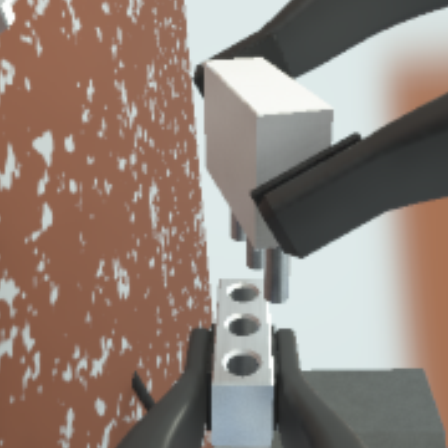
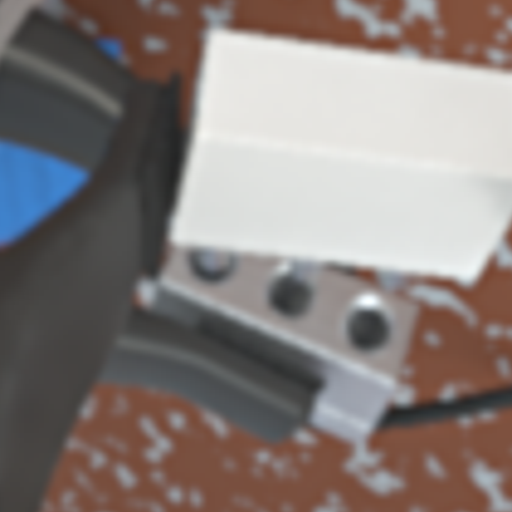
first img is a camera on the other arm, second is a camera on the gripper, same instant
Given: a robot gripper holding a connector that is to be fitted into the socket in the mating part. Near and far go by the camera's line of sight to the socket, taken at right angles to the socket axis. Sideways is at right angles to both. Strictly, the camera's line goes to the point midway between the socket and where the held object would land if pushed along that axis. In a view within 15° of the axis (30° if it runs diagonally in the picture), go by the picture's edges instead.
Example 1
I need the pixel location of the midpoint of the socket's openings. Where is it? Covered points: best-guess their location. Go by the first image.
[242, 324]
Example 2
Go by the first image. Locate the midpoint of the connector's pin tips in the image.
[257, 264]
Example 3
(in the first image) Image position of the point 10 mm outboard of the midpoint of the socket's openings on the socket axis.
[243, 285]
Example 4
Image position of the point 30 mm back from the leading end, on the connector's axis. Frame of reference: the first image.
[259, 128]
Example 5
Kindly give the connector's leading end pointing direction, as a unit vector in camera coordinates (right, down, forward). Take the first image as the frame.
[-0.01, 0.93, 0.37]
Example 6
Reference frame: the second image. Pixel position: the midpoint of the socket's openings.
[290, 291]
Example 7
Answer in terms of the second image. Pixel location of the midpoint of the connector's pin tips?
[304, 262]
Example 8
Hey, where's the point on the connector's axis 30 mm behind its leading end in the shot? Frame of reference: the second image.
[352, 146]
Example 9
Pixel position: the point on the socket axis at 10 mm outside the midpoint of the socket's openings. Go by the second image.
[303, 260]
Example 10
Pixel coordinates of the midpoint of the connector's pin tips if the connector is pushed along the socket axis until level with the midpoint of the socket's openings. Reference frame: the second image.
[284, 311]
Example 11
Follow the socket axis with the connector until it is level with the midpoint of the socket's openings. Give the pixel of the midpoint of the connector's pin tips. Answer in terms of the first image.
[256, 324]
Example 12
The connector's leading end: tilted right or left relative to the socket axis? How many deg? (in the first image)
0 deg
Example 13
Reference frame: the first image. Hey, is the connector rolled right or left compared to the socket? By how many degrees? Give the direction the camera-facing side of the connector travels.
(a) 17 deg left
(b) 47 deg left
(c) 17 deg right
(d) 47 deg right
c
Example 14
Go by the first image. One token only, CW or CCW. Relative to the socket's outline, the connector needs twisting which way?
CW
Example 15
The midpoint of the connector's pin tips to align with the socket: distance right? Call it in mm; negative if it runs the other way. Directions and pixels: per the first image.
-3
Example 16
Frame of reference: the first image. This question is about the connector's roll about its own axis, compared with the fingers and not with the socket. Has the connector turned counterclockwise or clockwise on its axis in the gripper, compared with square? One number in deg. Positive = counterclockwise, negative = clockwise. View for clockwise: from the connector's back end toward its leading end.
-1
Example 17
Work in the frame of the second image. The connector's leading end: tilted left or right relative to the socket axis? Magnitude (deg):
0 deg
